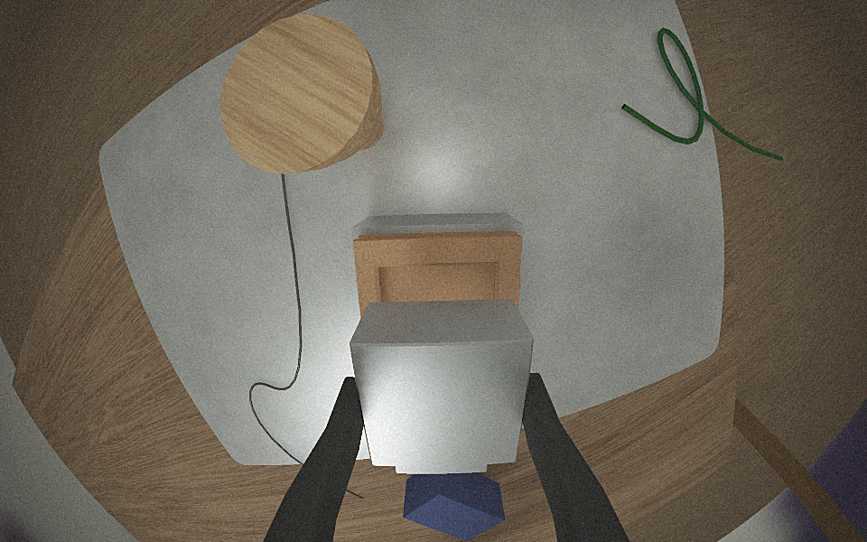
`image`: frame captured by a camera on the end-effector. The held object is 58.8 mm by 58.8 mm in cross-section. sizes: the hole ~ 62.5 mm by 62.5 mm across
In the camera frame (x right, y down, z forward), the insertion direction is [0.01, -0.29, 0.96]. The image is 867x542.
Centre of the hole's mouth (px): [438, 321]
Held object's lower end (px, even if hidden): [441, 361]
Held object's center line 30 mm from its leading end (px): [442, 404]
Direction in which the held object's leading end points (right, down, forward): [0.01, -0.30, 0.96]
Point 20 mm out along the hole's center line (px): [438, 338]
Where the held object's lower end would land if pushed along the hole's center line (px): [440, 321]
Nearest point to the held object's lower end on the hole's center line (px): [438, 361]
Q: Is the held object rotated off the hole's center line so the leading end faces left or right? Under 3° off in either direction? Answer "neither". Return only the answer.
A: neither
